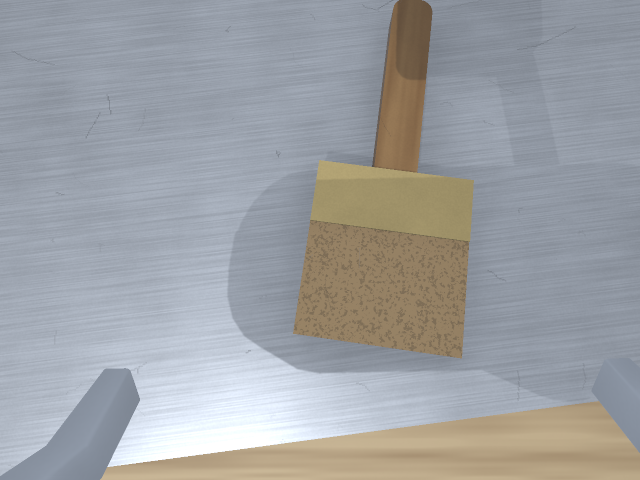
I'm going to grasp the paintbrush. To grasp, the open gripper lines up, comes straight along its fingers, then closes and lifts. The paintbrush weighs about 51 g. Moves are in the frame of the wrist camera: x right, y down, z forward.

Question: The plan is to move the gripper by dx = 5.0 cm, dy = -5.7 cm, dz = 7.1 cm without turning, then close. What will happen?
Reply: A finger hits the paintbrush on the way in.
